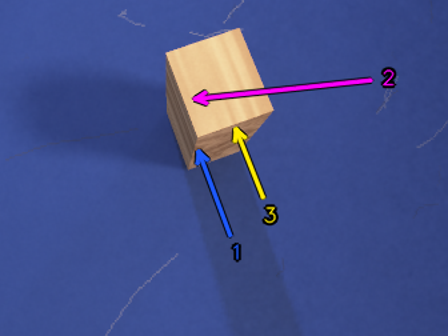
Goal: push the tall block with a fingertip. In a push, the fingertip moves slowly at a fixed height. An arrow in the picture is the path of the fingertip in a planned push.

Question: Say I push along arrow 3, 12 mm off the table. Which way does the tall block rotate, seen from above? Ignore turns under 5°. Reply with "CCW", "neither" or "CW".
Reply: CCW
